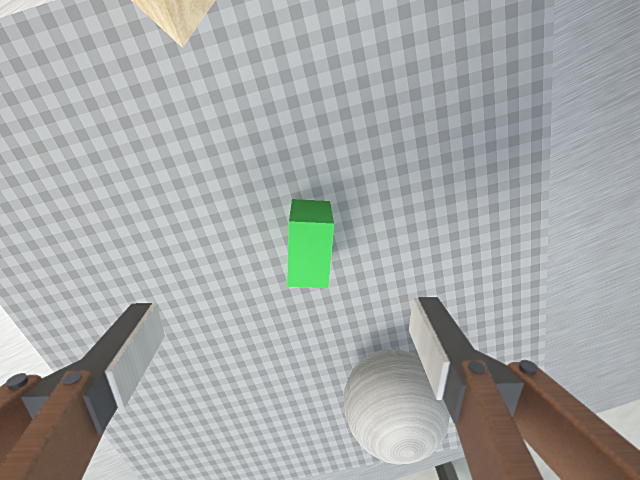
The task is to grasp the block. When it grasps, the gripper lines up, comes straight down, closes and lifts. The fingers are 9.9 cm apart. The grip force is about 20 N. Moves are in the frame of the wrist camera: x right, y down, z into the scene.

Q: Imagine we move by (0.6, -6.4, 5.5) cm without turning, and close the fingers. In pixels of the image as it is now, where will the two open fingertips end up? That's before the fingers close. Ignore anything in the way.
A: (217, 181) and (394, 179)

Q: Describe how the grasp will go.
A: The fingers miss it, and close on air.

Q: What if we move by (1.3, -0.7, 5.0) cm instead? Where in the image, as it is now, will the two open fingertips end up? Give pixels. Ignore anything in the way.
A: (228, 285) and (410, 282)

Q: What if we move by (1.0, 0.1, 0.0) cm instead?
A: (187, 321) and (435, 315)

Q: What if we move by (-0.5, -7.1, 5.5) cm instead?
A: (198, 169) and (376, 167)

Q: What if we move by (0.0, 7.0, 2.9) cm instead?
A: (189, 451) and (394, 445)
